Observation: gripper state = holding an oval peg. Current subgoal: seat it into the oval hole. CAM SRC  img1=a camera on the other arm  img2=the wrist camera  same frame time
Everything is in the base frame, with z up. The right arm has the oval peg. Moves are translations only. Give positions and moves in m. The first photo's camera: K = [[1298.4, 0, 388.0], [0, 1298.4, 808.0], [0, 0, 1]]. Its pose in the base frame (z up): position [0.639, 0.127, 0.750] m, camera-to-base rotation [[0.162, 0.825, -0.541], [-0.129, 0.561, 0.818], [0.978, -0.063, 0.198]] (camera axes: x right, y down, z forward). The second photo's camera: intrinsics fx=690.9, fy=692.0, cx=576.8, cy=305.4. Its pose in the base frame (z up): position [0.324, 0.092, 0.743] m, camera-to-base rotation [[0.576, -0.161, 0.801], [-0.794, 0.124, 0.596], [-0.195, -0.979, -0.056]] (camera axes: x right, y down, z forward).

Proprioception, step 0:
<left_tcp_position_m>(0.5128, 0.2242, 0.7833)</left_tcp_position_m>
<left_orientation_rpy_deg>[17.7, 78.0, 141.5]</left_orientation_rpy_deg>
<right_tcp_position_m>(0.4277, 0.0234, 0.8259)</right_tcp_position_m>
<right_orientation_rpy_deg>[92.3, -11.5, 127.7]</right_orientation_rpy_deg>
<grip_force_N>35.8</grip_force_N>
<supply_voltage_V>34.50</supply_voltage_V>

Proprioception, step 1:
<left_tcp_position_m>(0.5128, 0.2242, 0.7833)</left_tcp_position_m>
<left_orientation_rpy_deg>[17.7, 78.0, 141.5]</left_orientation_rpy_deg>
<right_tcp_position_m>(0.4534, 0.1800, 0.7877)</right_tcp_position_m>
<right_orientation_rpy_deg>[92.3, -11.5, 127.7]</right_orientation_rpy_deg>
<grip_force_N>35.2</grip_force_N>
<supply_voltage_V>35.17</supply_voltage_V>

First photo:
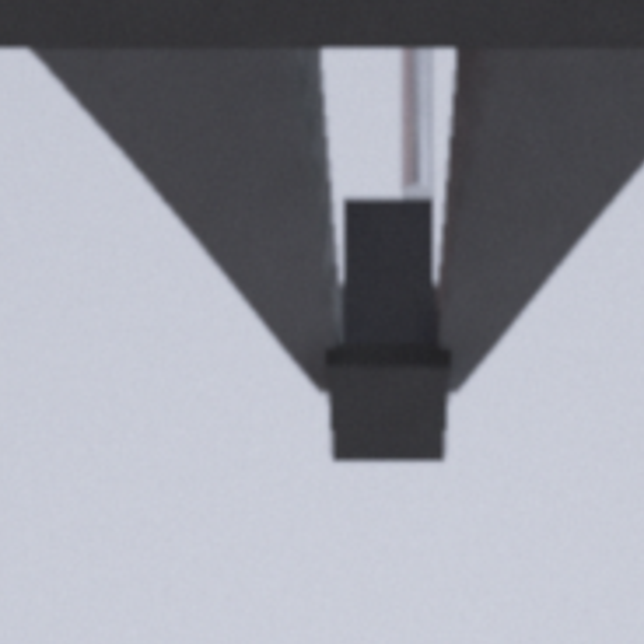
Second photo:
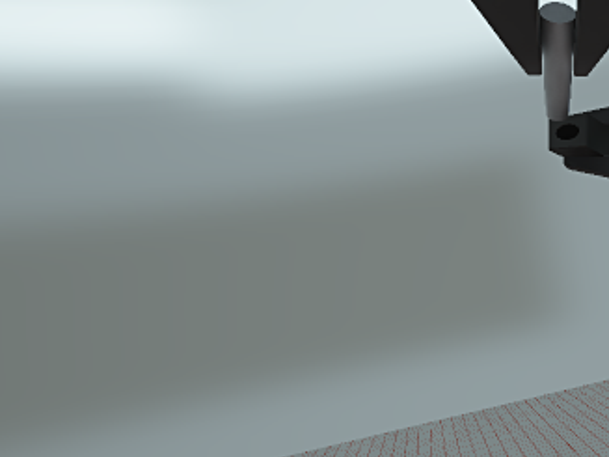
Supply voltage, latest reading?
35.17 V
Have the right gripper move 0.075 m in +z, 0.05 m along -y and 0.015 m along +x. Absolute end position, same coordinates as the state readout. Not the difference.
(0.4684, 0.1300, 0.8627)
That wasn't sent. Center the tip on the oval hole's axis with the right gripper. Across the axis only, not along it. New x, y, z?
(0.4528, 0.1804, 0.7842)
